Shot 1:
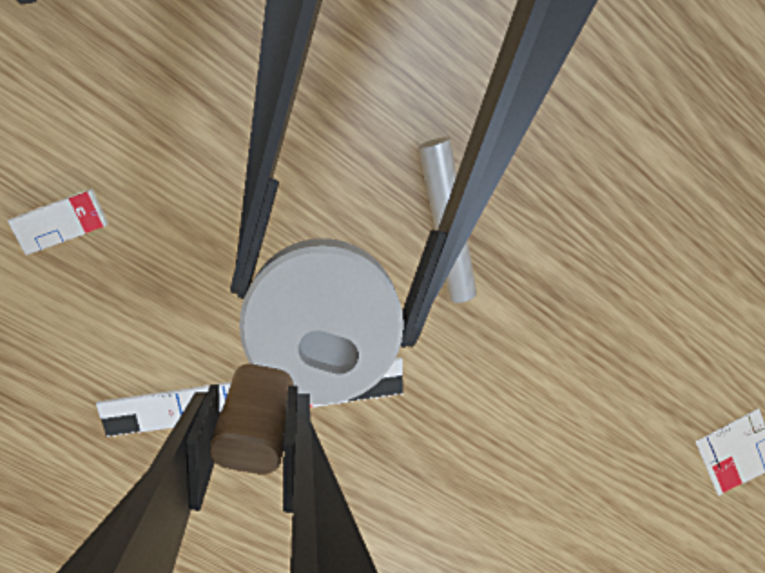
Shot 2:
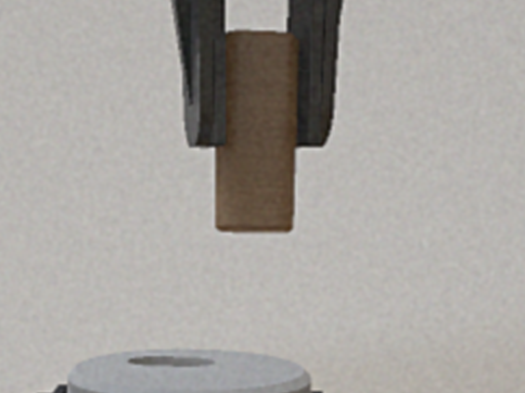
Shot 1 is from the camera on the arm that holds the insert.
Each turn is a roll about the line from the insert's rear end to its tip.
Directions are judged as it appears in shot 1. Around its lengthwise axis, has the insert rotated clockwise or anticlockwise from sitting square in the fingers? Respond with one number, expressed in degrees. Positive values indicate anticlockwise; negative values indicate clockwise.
-9
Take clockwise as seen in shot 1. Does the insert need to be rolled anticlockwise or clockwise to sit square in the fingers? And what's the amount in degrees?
Anticlockwise, 9°
